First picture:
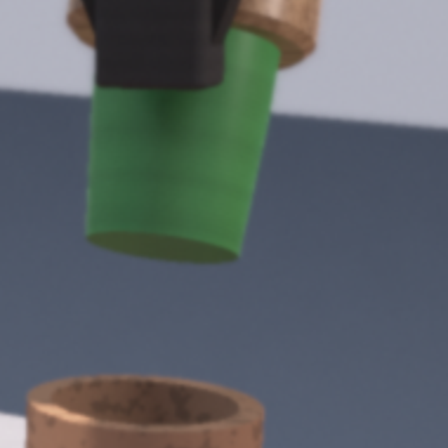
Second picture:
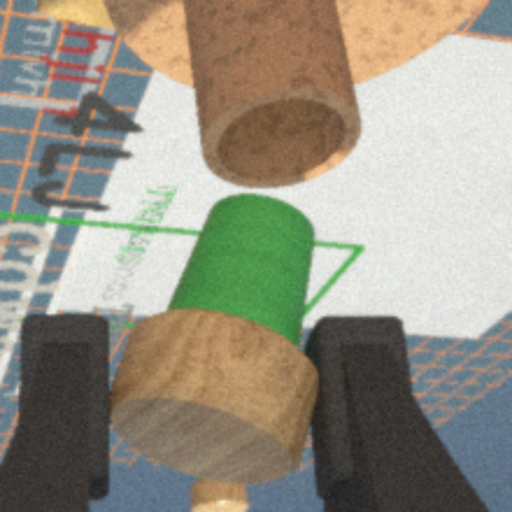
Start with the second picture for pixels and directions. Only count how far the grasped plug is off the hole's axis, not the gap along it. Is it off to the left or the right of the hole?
left

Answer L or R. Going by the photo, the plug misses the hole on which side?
L

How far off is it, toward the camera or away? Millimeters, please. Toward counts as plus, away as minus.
+1.2 mm

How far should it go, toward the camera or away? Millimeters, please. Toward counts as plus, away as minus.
-1.2 mm

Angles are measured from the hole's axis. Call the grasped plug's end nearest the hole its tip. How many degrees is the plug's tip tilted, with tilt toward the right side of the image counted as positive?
20°

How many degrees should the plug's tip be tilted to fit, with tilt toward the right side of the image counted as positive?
-20°

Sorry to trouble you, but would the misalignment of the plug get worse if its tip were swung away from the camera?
Yes

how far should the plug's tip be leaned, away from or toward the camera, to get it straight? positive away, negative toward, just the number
-6°

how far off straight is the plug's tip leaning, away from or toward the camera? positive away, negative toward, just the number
+6°
